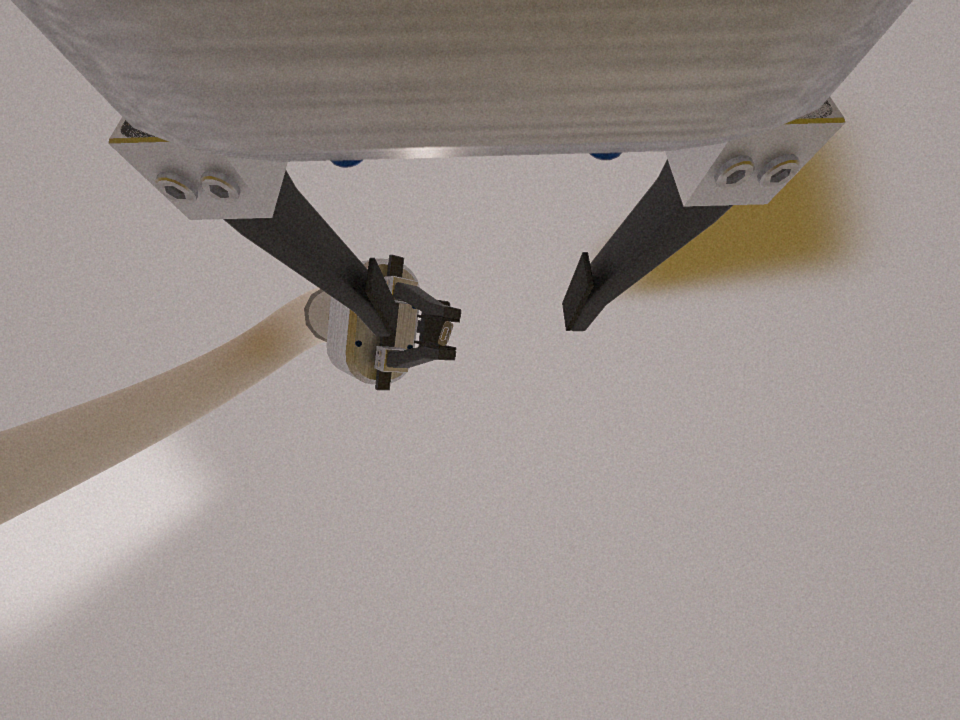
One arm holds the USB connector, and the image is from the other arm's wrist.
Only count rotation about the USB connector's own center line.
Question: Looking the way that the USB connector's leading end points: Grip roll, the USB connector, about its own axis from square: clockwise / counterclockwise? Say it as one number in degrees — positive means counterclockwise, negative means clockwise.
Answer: 11
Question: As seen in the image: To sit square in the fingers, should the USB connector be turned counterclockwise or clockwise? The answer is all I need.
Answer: Counterclockwise
